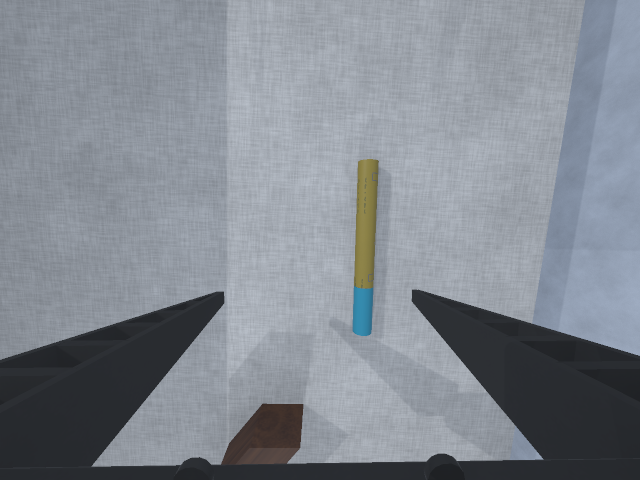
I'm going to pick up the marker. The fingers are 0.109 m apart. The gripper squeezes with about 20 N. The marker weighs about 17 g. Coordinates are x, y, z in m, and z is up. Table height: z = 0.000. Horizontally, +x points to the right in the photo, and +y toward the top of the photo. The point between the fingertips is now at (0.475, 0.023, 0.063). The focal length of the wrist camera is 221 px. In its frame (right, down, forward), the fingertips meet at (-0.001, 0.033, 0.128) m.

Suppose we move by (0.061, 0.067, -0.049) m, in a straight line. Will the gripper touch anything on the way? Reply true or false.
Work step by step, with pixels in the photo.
Path of the gripper's tip: (318, 296) to (397, 188)
Height above the table: 0.063 m to 0.013 m
Nothing is in the way.
Answer: false
